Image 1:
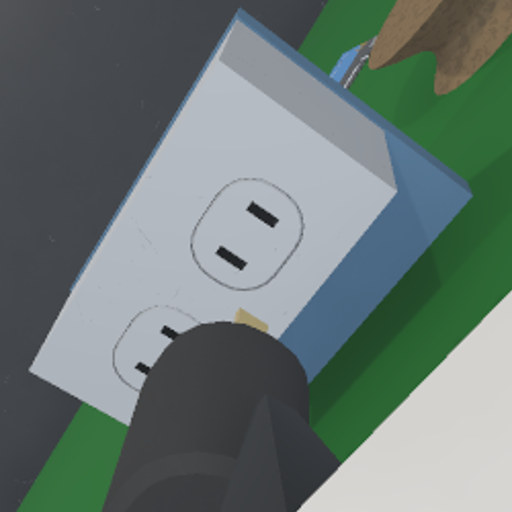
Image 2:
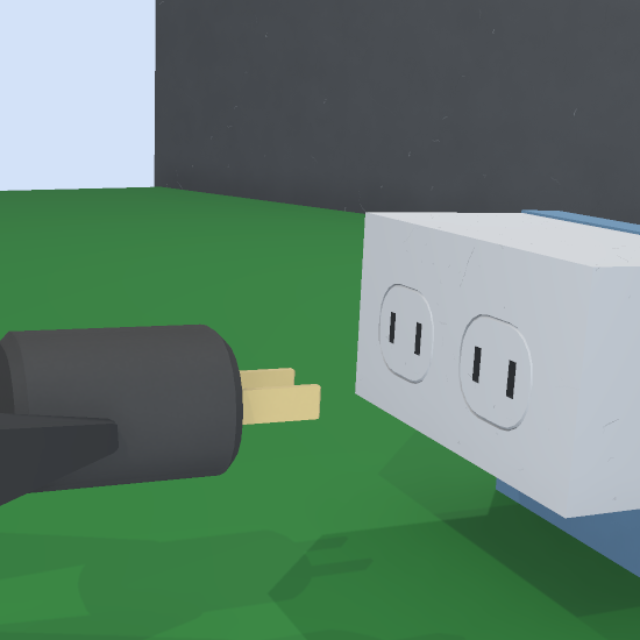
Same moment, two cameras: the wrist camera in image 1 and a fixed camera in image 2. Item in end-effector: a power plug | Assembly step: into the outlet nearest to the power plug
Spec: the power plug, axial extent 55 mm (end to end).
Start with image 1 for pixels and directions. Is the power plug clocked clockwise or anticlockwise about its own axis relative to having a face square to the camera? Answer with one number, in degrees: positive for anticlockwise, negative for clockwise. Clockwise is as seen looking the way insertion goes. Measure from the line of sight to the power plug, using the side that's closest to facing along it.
-25
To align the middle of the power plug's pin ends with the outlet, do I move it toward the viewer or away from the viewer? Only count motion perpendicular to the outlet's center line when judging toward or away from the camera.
Toward
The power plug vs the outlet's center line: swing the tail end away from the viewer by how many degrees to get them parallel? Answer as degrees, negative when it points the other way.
0
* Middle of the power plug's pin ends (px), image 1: (233, 342)
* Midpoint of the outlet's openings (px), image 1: (246, 236)
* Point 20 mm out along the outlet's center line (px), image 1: (239, 275)
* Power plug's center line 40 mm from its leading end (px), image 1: (211, 475)
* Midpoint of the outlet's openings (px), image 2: (493, 371)
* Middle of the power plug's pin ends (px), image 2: (306, 392)
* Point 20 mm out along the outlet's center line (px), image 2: (404, 377)
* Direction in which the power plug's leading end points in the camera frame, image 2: [0.92, -0.06, 0.39]
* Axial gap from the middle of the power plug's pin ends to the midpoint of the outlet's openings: 3.86 cm
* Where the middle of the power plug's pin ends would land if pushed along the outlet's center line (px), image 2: (481, 381)
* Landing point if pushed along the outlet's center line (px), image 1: (247, 257)
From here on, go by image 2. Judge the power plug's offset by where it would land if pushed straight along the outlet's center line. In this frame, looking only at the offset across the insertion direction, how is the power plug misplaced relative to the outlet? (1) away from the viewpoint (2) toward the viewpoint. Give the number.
1
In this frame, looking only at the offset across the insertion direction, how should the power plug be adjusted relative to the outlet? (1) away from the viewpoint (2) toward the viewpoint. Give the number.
2
